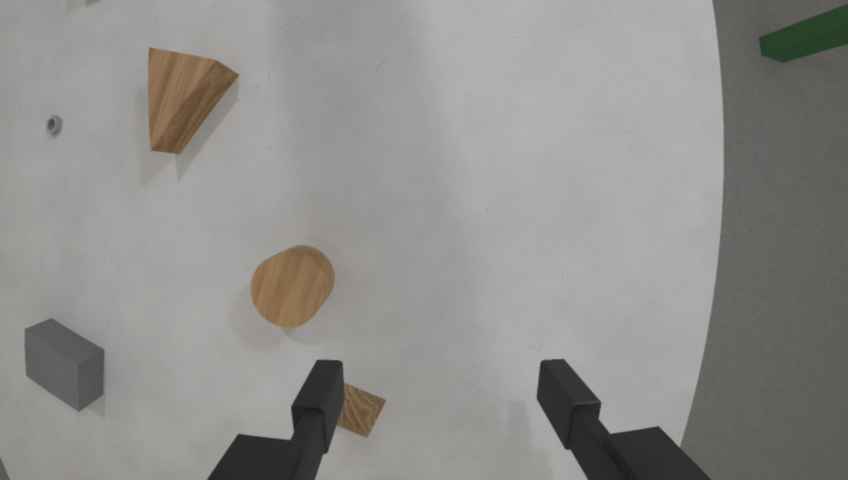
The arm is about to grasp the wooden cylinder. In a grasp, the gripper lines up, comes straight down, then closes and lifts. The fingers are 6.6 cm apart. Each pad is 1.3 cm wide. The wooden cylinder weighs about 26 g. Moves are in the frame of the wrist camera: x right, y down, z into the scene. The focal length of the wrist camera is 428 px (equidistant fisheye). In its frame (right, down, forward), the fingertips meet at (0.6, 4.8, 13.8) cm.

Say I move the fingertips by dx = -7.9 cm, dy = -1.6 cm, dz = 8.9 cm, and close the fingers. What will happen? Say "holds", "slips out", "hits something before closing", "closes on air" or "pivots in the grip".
holds
